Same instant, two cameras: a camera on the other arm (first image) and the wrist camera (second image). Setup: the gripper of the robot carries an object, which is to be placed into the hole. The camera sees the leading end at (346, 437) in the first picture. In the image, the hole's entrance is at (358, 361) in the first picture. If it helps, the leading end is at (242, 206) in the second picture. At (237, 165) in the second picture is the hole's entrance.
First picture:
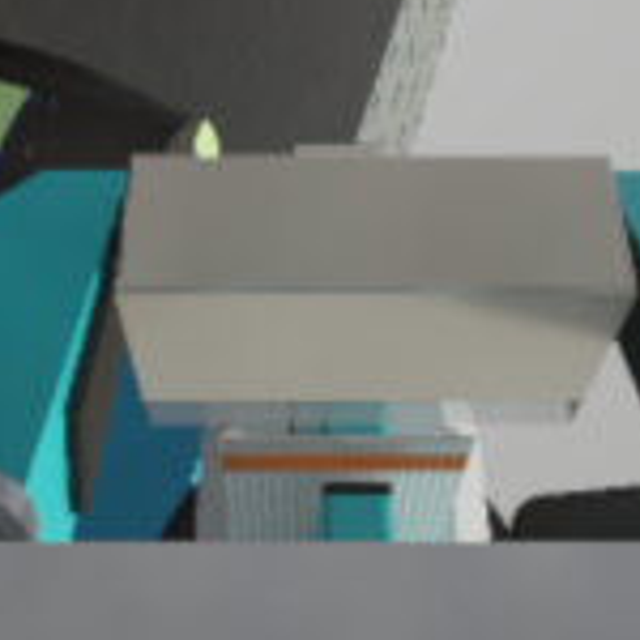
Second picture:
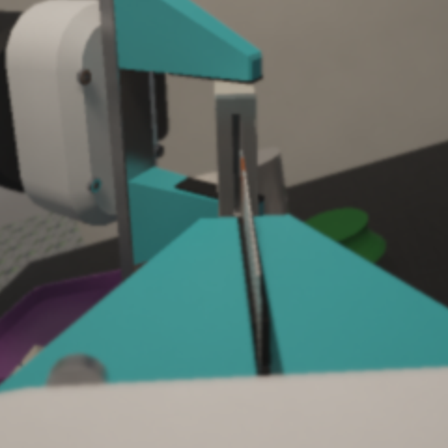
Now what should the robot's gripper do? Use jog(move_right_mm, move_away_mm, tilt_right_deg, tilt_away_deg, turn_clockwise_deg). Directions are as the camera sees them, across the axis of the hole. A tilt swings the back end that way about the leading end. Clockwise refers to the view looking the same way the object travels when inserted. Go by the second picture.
jog(0.0, -0.4, 0, 0, 0)
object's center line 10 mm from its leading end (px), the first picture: (344, 469)
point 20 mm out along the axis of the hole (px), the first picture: (351, 436)
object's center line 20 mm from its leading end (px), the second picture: (248, 263)
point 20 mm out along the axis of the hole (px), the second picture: (242, 204)
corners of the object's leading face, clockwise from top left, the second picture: (239, 152), (242, 152), (244, 257), (242, 258)
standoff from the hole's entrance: 20.2 mm
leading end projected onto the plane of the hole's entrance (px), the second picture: (237, 167)
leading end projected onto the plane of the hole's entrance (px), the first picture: (353, 361)
